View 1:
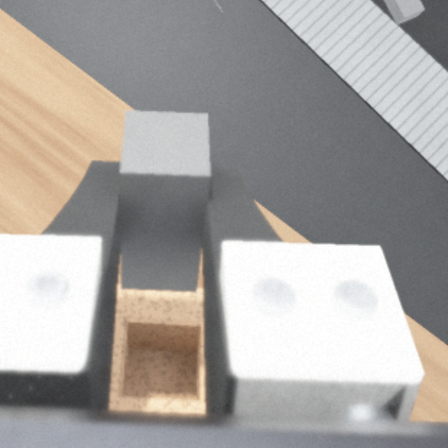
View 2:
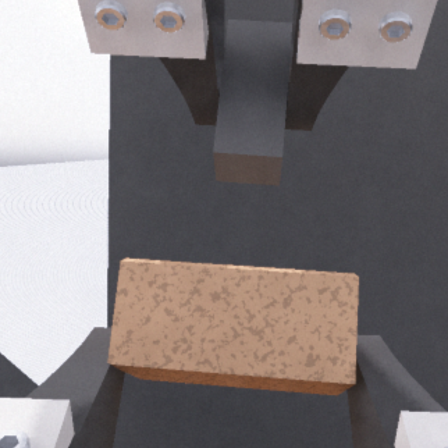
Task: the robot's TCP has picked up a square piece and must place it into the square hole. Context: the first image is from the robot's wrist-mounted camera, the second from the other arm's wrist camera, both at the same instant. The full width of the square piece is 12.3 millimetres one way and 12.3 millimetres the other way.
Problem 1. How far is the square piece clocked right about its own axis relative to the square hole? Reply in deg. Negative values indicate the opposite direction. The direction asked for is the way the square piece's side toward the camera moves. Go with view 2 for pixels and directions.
2
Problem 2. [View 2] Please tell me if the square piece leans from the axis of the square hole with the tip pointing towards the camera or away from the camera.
towards
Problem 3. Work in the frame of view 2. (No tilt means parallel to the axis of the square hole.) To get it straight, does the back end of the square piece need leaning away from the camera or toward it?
Toward the camera
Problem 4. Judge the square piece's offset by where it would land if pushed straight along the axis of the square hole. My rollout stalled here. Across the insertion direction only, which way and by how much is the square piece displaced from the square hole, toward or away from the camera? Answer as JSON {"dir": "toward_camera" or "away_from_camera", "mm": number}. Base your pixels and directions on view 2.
{"dir": "away_from_camera", "mm": 6.6}
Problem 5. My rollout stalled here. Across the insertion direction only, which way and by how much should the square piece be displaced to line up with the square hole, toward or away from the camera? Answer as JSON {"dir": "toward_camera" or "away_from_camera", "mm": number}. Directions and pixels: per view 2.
{"dir": "toward_camera", "mm": 6.6}
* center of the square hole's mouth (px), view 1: (162,357)
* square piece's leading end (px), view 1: (159,258)
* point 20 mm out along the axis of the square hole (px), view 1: (165,303)
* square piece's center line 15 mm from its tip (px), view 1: (162,201)
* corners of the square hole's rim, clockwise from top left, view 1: (128,319), (200,324), (200,398), (121,393)
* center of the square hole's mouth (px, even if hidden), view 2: (244,282)
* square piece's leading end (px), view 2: (247,169)
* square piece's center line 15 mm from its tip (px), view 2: (254,98)
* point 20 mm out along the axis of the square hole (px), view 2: (253,170)
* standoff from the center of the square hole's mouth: 22.7 mm
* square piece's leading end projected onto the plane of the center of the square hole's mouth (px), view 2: (238,290)
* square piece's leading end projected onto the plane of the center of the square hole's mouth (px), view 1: (157,323)
